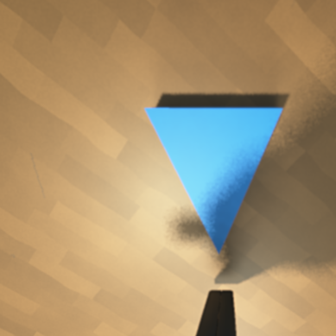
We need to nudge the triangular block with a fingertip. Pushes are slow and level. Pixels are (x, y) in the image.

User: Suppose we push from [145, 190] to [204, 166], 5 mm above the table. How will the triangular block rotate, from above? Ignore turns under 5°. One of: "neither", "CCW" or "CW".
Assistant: neither
